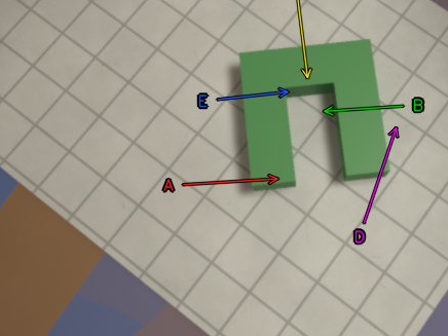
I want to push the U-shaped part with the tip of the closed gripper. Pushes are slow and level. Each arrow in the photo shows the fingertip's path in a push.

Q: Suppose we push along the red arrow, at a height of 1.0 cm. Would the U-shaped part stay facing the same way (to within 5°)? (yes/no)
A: no
